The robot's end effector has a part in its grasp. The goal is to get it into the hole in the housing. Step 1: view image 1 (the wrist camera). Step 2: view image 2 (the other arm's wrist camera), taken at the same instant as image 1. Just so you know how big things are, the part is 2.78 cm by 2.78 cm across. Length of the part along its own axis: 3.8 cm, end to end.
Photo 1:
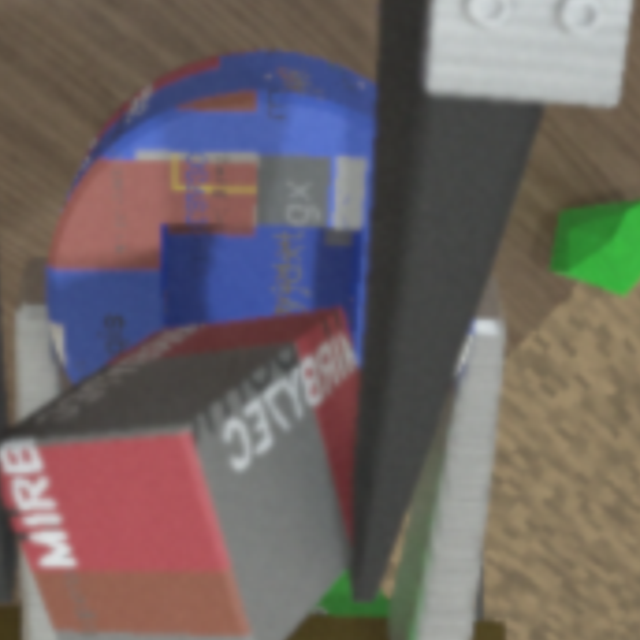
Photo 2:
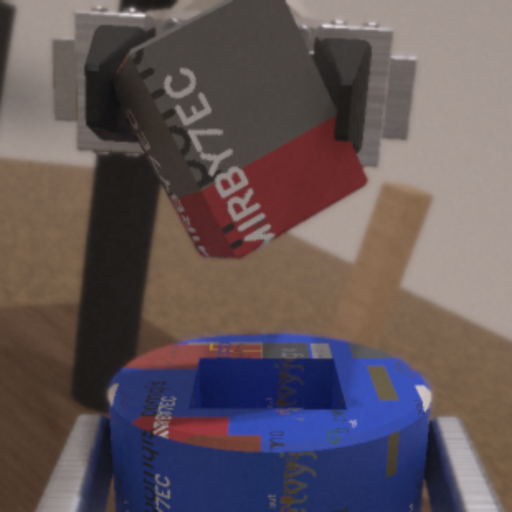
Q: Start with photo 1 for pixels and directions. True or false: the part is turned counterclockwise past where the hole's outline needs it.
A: True
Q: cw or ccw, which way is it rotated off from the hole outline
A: ccw
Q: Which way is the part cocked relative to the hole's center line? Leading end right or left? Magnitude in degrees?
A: 27.6° right
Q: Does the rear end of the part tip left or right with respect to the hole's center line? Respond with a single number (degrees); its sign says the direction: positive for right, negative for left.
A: -27.6
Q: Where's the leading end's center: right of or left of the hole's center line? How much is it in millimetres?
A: 2.2 mm right
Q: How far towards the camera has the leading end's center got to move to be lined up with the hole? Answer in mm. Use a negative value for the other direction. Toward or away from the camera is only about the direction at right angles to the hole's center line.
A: -0.1
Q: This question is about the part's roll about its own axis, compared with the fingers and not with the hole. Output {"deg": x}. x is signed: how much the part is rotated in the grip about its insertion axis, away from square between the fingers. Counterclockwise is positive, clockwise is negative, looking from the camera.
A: {"deg": 19.3}
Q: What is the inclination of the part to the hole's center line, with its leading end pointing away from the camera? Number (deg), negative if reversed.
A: 3.3
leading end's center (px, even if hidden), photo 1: (275, 417)
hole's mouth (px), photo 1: (259, 316)
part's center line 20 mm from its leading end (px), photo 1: (198, 483)
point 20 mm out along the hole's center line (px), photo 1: (259, 376)
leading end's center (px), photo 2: (280, 224)
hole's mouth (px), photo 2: (267, 381)
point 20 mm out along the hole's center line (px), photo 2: (268, 285)
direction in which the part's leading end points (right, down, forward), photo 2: [0.46, 0.84, 0.29]
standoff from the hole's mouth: 31.9 mm
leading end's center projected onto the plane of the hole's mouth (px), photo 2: (277, 381)
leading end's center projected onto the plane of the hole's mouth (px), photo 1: (273, 315)
